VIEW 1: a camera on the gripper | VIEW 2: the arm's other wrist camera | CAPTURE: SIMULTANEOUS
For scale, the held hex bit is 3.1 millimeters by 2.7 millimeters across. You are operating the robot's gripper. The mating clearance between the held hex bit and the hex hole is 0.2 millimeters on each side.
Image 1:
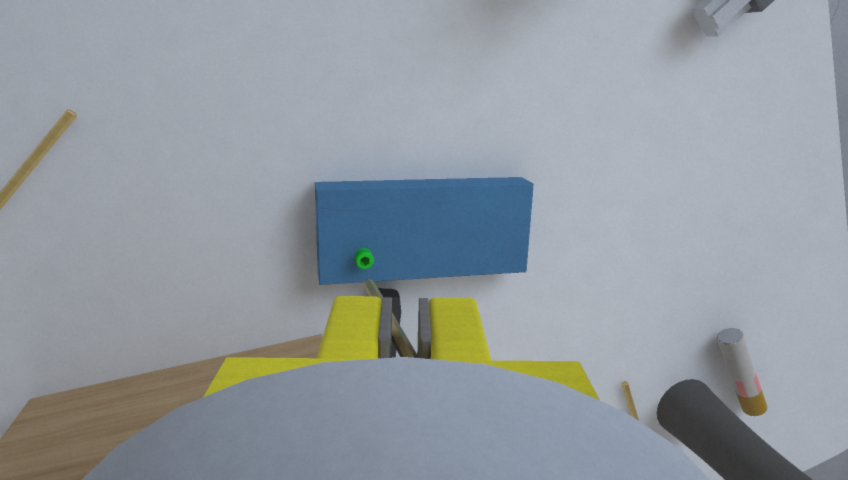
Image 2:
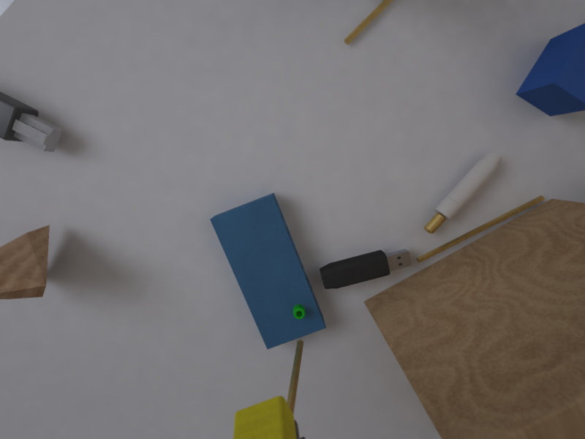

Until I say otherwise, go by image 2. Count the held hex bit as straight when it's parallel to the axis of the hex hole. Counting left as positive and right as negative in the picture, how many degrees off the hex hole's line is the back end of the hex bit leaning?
9°
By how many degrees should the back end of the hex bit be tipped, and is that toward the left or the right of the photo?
9°, toward the right.
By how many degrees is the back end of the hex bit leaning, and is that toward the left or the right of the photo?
9°, toward the left.
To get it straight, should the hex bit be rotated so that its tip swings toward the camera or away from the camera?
Away from the camera
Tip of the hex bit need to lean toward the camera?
No
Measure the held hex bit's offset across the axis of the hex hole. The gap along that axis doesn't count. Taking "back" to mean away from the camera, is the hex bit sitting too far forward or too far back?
too far back
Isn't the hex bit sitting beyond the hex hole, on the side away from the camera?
Yes
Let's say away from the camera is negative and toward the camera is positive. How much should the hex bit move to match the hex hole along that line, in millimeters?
+2.0 mm
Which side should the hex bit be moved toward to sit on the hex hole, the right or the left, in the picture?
right
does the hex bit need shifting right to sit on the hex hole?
yes
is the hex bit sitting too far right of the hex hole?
no
